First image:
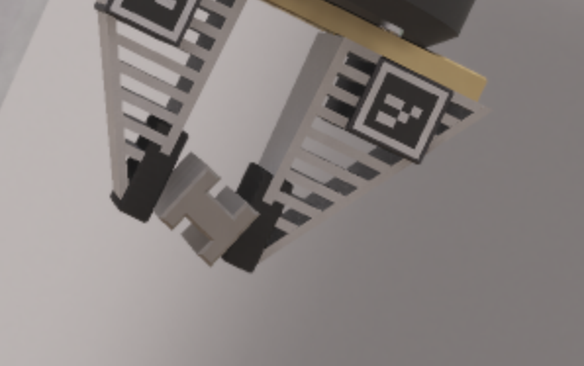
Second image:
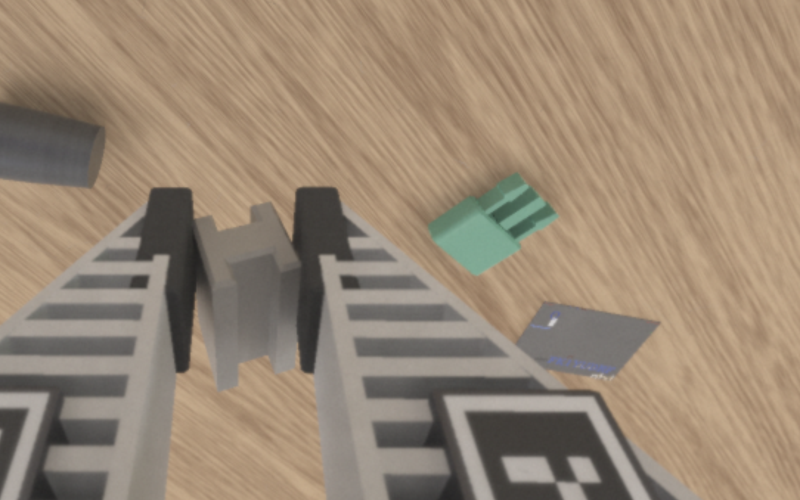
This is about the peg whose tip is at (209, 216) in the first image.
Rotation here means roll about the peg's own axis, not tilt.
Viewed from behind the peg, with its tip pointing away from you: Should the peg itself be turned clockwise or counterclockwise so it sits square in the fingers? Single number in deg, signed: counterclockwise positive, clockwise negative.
-18
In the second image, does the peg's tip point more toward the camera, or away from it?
Away
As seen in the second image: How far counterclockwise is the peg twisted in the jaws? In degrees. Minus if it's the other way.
18
